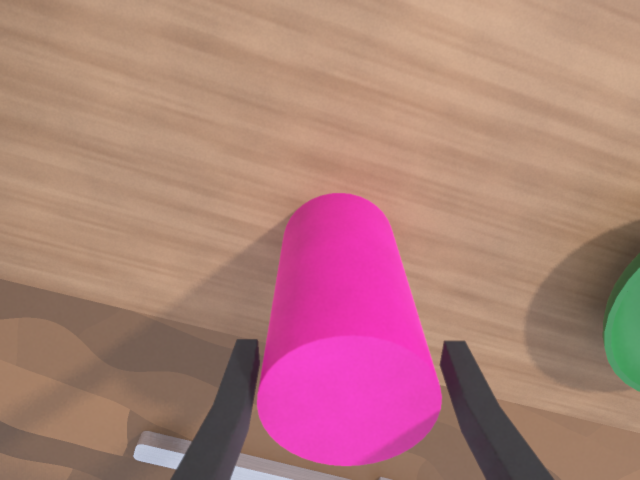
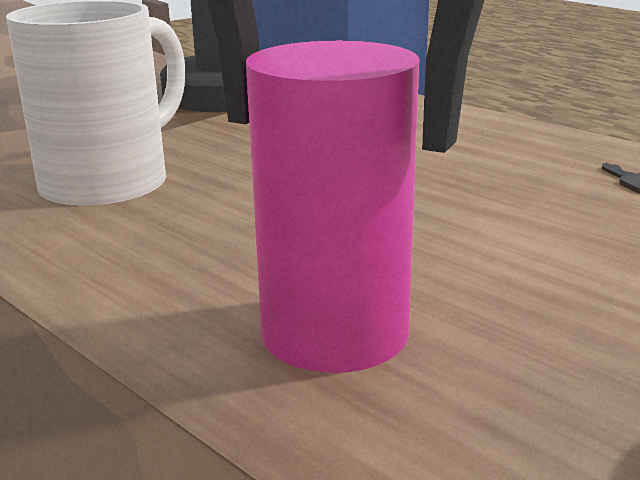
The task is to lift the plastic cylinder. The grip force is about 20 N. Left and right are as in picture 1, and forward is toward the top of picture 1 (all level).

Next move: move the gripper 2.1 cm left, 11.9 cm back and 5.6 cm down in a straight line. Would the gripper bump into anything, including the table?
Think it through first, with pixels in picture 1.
Path of the gripper's tip: (350, 352) to (300, 444)
Height above the table: 7.4 cm to 1.8 cm
Nothing is in the way.
Answer: No.
